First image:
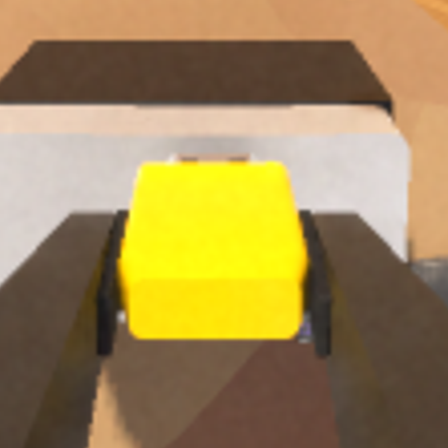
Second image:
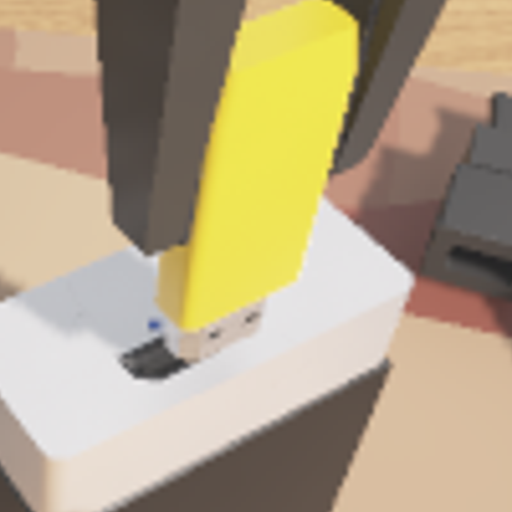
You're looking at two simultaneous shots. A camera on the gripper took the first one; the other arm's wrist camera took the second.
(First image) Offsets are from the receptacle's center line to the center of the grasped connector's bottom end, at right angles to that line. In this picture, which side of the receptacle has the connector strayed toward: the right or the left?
It has strayed toward the left.

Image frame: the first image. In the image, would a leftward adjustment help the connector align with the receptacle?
No

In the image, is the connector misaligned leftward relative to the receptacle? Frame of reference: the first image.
Yes

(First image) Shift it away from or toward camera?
Away

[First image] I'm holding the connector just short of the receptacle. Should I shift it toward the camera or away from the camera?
I should shift it away from the camera.
